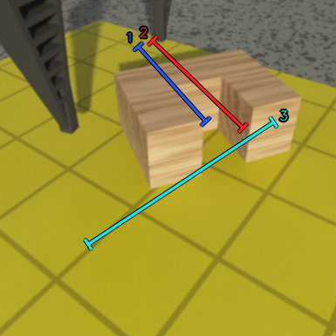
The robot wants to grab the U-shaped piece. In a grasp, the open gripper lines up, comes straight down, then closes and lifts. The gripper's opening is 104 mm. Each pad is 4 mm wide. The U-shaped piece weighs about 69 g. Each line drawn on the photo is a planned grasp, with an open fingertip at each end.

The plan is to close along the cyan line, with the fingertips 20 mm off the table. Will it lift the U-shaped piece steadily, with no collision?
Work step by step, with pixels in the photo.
Open fingertips: [88, 244] and [273, 122]
Way in: a finger hits the U-shaped piece at [290, 97].
Answer: No
